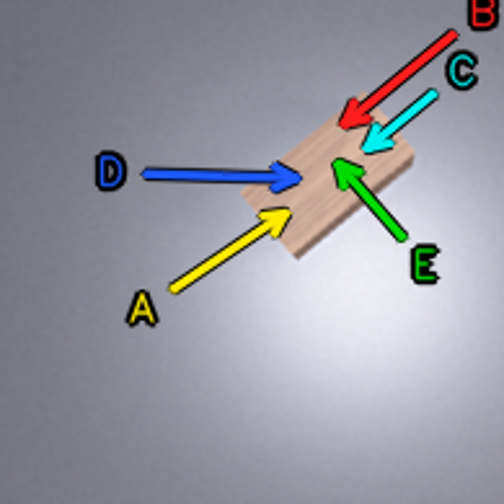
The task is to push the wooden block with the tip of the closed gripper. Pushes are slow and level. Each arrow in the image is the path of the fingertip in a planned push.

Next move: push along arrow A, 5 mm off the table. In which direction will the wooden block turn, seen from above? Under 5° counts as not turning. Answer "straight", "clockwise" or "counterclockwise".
straight

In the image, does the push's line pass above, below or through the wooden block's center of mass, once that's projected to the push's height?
Through it

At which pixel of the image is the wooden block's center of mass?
(329, 178)

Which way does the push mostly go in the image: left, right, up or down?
right

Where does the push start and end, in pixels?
From (173, 288) to (285, 213)
